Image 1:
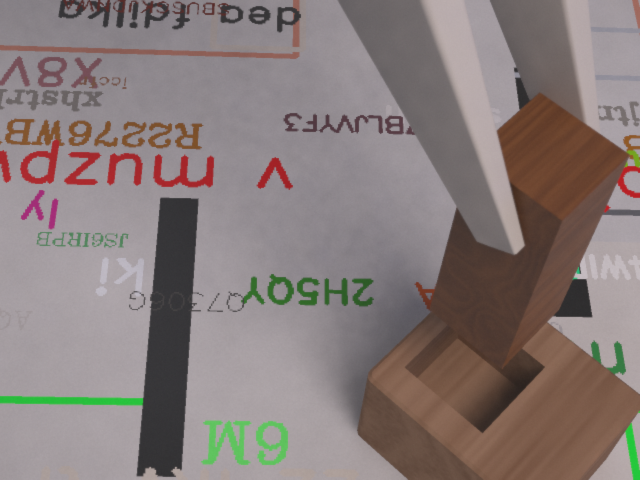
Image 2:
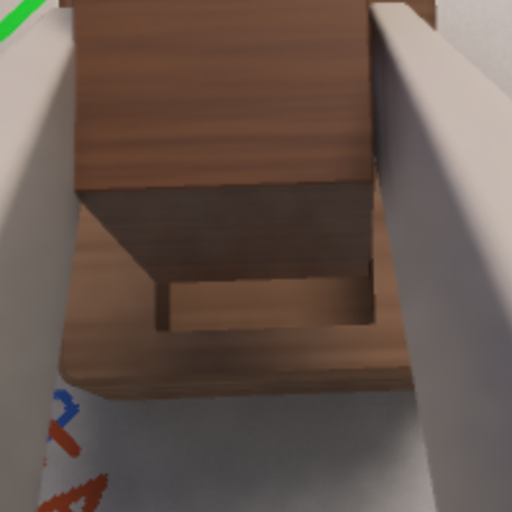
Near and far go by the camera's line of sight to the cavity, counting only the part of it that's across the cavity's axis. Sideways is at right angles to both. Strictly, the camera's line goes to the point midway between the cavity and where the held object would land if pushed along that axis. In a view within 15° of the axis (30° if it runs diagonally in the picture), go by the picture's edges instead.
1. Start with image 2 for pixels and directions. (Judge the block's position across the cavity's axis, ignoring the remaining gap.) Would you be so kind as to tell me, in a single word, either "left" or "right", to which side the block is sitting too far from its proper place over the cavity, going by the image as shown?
right

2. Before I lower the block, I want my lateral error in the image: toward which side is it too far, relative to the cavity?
The right.
